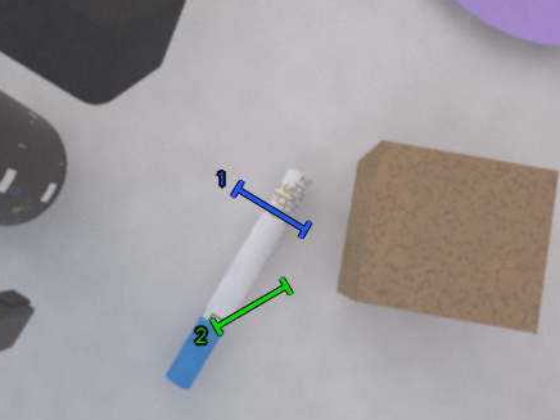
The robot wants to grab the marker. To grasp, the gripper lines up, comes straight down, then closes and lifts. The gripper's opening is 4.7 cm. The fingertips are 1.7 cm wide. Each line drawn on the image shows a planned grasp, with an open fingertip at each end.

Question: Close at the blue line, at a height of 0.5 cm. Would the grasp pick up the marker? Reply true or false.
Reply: true
